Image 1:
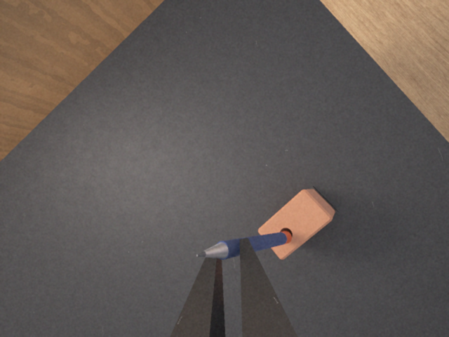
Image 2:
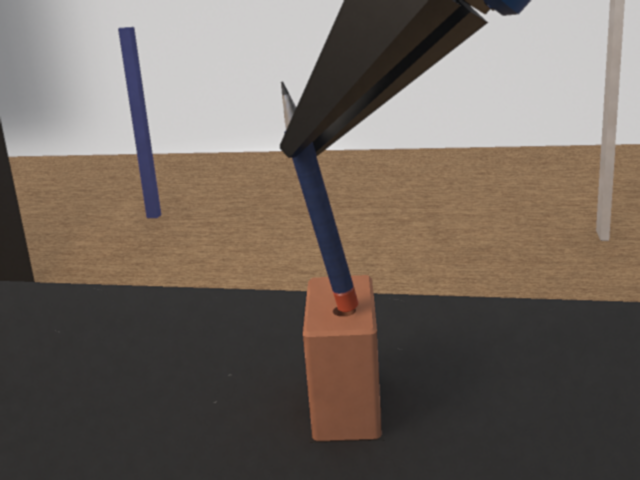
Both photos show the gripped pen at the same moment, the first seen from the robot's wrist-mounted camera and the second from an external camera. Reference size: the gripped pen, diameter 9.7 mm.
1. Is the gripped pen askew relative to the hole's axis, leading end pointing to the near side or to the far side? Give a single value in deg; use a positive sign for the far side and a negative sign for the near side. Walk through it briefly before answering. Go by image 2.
If it were straight, the gripped pen would be seen about 61° from end-on
It's seen about 57° from end-on
Its back end leans 61 - 57 = 4° to the near side, so its leading end points to the far side
=> 4
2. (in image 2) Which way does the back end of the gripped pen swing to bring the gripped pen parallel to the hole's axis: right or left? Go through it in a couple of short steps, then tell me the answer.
Leading end at (348, 306)
50 mm back along its center line: (319, 208)
If it were straight, that would be at (342, 200)
The difference has a component of 23.1 px left
At about 2.42 px/mm, that's 23.1 / 2.42 = 9.5 mm
Its back end leans asin(9.5 / 50) = 11° that way, so its leading end points right
=> right
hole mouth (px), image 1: (286, 234)
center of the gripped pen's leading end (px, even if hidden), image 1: (286, 237)
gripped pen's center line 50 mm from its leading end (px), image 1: (255, 243)
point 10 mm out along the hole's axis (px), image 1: (283, 236)
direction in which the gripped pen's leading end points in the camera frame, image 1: [0.61, 0.14, 0.78]
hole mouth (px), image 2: (344, 310)
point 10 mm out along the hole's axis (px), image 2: (342, 290)
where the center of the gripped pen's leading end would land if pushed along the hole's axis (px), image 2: (348, 311)
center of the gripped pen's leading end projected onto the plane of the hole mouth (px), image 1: (287, 236)
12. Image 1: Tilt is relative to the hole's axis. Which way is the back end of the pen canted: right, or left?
It's canted left.
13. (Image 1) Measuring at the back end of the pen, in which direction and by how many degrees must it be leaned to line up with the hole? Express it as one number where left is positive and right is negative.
-11°
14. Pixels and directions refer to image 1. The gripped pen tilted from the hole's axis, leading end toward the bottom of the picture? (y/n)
yes
